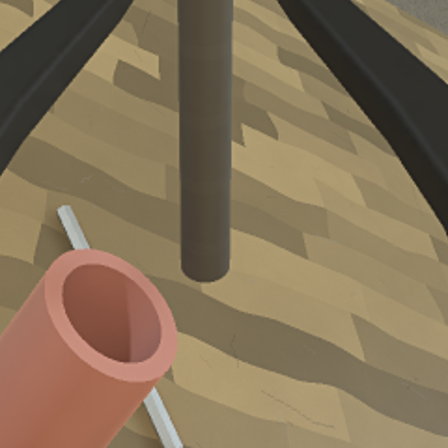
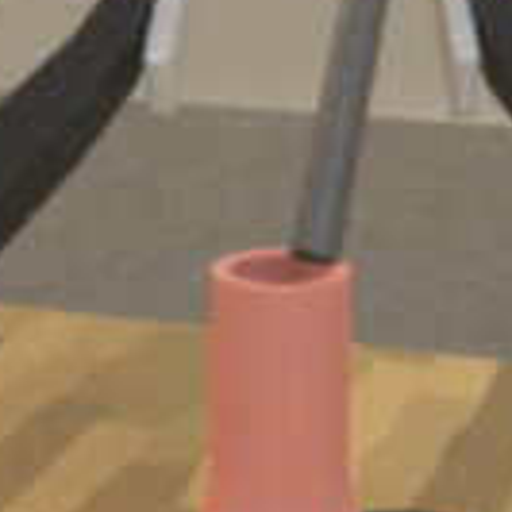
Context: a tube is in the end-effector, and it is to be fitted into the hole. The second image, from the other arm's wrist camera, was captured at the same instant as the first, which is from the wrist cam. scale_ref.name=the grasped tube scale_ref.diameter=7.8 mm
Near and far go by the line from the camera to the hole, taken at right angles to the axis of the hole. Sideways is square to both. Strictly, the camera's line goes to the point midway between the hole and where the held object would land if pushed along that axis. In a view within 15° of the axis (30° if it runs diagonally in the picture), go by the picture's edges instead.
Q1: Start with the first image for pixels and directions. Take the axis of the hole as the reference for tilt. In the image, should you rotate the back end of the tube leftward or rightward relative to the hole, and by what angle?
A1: Rightward, 28.6°

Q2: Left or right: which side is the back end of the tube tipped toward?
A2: Left

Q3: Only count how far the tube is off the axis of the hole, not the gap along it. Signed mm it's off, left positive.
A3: -7 mm

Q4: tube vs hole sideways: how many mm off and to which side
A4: 7 mm, right

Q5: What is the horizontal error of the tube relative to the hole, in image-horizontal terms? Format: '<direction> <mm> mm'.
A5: right 7 mm

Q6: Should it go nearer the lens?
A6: Yes

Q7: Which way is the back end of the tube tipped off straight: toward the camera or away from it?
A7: The back end is tipped toward the camera.

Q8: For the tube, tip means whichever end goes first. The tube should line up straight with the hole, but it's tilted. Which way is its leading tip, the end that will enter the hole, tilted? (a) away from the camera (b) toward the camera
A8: a

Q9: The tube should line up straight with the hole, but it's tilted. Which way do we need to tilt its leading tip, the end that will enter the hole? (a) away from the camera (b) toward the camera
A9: b
